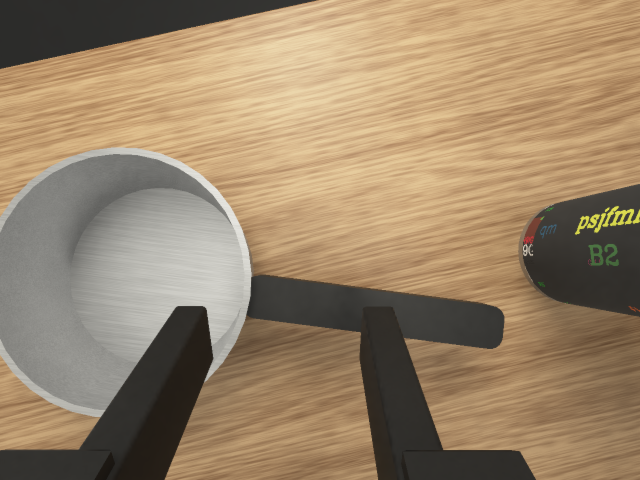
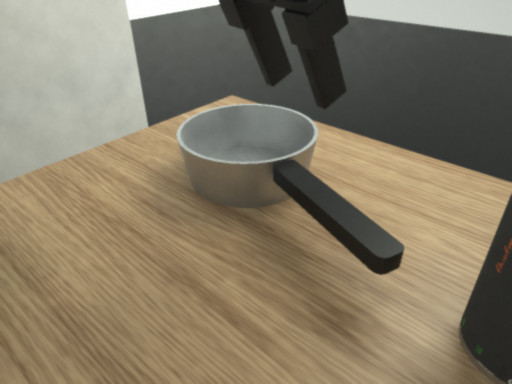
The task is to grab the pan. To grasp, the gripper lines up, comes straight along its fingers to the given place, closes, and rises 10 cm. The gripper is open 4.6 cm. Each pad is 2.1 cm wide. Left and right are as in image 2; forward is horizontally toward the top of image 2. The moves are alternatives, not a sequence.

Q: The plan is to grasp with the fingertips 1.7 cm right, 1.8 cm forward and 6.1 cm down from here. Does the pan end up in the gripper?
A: No.

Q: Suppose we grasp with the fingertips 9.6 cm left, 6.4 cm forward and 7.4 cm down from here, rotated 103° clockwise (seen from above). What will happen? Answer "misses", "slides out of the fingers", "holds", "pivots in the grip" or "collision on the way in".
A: pivots in the grip
